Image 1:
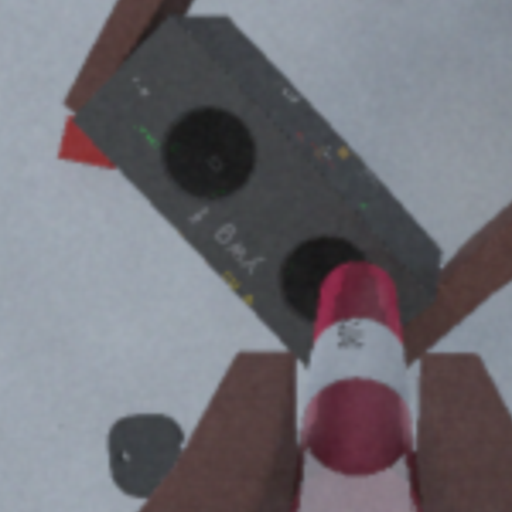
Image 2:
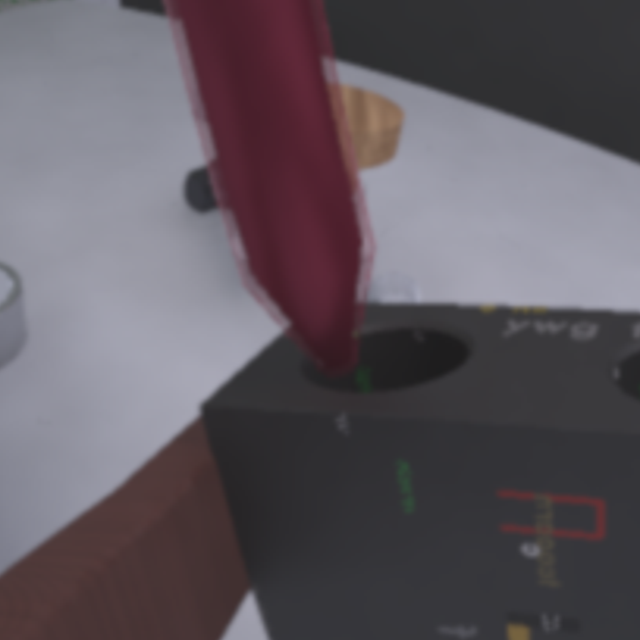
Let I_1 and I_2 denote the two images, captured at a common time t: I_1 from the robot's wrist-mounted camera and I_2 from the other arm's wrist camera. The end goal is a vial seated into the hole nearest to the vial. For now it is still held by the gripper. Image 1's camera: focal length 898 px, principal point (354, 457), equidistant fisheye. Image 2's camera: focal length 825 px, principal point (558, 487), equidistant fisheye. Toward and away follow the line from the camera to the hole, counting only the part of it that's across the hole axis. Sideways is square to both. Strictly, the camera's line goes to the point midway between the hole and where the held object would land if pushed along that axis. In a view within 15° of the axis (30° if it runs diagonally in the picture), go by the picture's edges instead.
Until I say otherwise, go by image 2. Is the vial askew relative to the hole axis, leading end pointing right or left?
Right
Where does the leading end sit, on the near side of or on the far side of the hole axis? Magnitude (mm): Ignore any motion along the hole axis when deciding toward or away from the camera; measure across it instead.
Near side, 3 mm
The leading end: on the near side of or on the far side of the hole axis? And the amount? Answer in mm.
Near side, 3 mm
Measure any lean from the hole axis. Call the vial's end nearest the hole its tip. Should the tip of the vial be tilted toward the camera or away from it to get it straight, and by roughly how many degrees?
Toward the camera, 2°
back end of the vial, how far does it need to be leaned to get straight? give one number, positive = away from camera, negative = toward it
+2°
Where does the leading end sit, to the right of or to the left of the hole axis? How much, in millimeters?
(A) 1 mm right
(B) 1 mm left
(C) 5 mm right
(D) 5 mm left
D
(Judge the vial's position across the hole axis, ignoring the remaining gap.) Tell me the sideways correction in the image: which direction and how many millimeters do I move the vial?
Right, 5 mm
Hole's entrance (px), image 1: (326, 282)
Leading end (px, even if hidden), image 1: (358, 279)
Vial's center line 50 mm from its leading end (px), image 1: (357, 385)
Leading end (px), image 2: (339, 369)
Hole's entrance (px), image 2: (387, 352)
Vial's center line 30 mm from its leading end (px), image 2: (261, 77)
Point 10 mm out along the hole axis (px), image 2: (376, 262)
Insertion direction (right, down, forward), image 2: [0.02, 0.83, 0.55]
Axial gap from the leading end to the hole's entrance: 0 mm
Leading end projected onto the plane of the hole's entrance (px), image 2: (339, 372)
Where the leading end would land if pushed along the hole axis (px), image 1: (358, 278)
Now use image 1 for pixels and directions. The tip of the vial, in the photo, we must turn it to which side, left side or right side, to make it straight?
right
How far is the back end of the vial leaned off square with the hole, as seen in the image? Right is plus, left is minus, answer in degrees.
6°
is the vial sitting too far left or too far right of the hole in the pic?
too far right
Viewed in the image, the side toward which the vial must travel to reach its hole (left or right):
Left
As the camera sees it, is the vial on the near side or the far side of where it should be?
the near side
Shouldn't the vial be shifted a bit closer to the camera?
No
